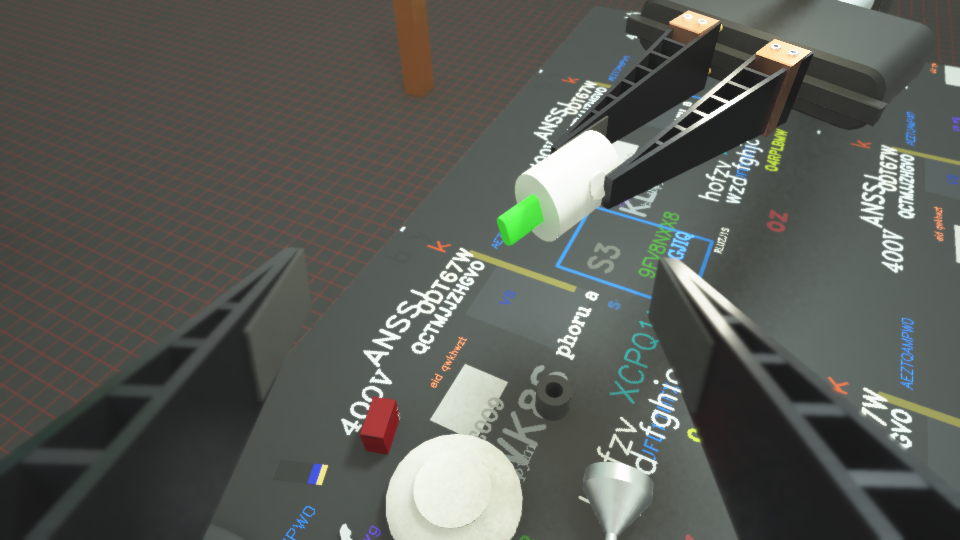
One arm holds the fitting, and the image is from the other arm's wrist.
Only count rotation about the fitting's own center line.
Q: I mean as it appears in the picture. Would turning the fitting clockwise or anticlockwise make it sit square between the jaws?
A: Clockwise
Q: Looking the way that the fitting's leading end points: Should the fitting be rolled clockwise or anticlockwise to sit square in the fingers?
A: Anticlockwise
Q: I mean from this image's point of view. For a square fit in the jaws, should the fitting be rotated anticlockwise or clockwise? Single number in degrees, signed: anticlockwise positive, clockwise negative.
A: -19
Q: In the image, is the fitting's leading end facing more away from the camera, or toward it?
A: Toward
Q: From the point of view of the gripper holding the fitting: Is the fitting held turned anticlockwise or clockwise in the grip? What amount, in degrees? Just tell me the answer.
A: Clockwise, 19°
